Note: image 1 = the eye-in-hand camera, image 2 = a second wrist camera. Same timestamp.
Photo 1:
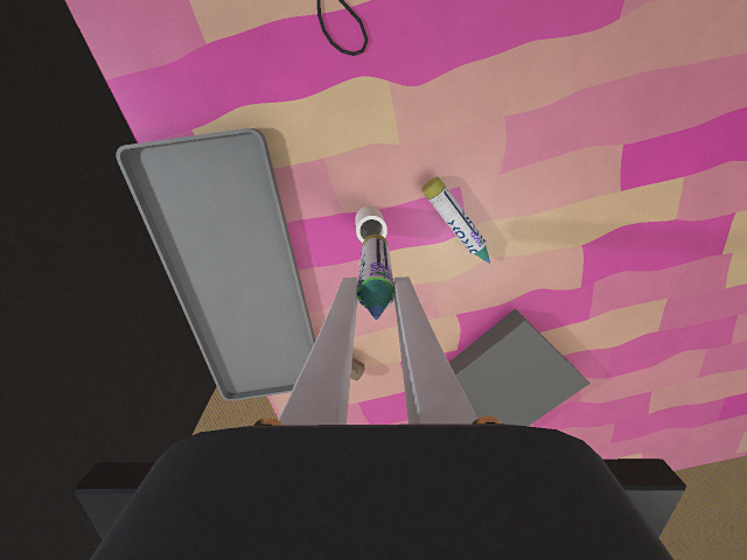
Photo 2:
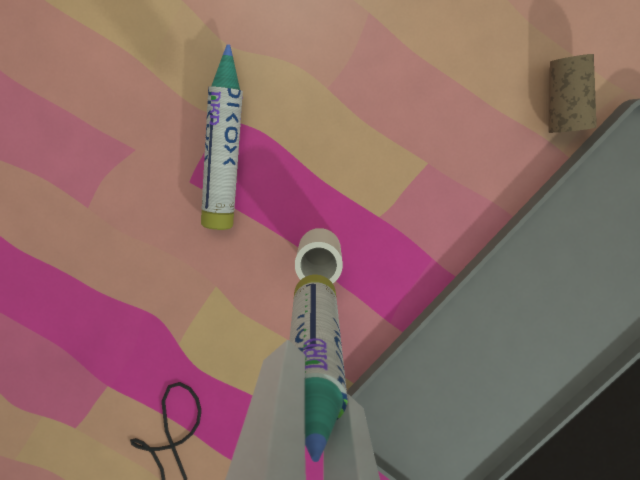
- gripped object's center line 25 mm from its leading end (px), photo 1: (375, 259)
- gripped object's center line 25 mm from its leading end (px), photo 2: (315, 321)
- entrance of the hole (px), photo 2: (318, 265)
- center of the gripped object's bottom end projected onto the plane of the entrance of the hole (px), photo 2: (317, 266)
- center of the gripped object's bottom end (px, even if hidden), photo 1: (375, 246)

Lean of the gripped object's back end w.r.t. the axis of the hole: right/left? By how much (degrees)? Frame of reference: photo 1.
4° left
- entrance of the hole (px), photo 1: (371, 230)
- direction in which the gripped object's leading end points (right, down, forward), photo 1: [0.00, -0.40, 0.92]

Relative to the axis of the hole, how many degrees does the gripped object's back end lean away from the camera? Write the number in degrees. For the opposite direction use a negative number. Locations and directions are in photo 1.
-3
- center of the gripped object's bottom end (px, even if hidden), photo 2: (315, 292)
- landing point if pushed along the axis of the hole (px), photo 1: (371, 229)
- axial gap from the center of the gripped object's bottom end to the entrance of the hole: 37.8 mm

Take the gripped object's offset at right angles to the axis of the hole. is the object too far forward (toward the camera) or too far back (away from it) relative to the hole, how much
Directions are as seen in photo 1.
too far forward, 1.1 mm

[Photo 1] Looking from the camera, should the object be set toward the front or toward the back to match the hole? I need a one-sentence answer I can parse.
It should be set toward the back.
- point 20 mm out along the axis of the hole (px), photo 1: (373, 239)

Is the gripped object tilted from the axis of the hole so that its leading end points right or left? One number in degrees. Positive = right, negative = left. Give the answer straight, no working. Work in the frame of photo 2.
-2
